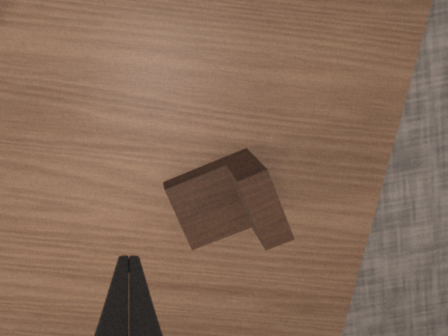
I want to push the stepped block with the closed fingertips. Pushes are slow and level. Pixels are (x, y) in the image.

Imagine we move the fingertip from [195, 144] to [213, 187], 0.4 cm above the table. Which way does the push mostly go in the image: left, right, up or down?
down

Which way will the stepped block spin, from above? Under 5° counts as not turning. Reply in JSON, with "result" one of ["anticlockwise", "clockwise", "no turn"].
{"result": "anticlockwise"}
